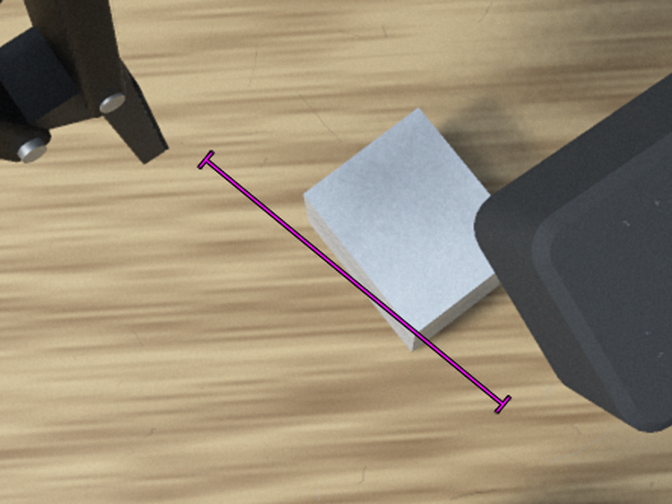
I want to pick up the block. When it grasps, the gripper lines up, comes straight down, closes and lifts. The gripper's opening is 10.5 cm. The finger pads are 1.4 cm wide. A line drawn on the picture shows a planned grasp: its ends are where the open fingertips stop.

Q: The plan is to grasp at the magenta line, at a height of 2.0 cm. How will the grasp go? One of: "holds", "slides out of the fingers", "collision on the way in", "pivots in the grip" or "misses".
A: slides out of the fingers
